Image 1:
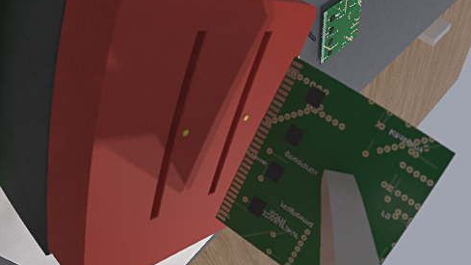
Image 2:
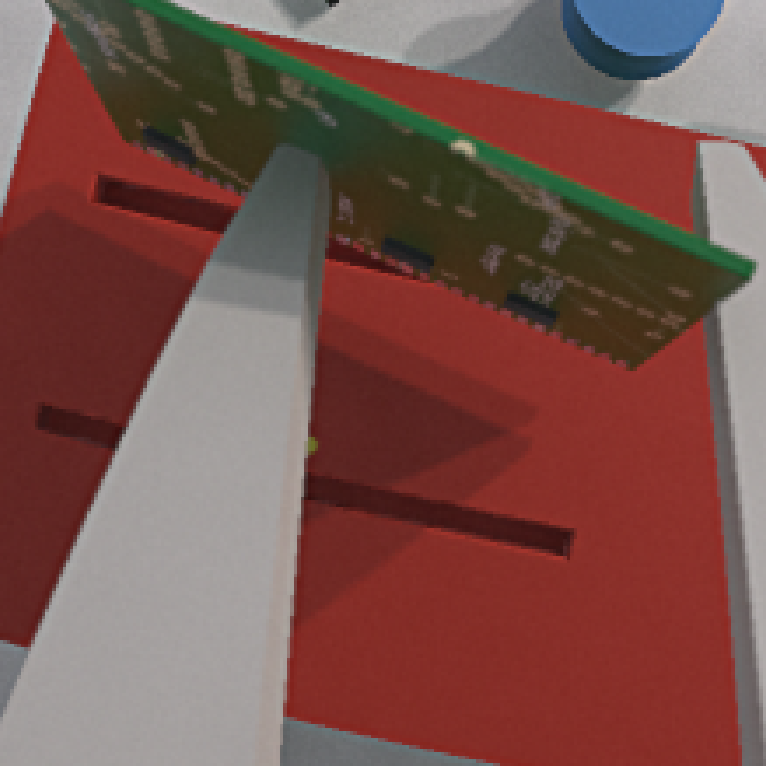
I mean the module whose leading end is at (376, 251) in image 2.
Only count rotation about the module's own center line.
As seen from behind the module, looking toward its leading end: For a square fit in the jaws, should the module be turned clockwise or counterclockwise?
counterclockwise

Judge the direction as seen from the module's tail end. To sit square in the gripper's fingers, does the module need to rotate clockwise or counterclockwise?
counterclockwise

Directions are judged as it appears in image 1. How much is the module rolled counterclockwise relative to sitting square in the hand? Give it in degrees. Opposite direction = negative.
-23
